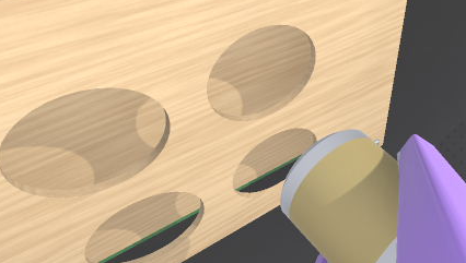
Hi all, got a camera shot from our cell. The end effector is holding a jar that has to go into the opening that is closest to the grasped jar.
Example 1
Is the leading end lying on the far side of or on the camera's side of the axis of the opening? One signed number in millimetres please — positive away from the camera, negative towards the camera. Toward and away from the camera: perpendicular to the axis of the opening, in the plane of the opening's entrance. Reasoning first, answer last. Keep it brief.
Leading end at [322, 169], opening at [265, 75]
Gap along the axis ≈ 34.1 mm
Pushed straight in, it lands at [254, 88]
Its miss has a component of 2.9 px away from the camera
Scale that way ≈ 2.4 px/mm
Offset = 2.9 / 2.4 = 1.2 mm
Answer: 1.2
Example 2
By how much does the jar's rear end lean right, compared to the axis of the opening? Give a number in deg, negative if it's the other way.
5
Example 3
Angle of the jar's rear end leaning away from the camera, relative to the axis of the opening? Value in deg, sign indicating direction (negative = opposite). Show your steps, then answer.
If it were straight, the jar would be seen about 62° from end-on
It's seen about 61° from end-on
Its rear end leans 62 - 61 = 1° towards the camera, so its leading end points away from the camera
Answer: -1
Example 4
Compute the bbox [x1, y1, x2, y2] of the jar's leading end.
[282, 131, 356, 205]
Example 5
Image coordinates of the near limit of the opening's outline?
[236, 40]
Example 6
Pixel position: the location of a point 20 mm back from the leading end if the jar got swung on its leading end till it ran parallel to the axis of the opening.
[371, 228]
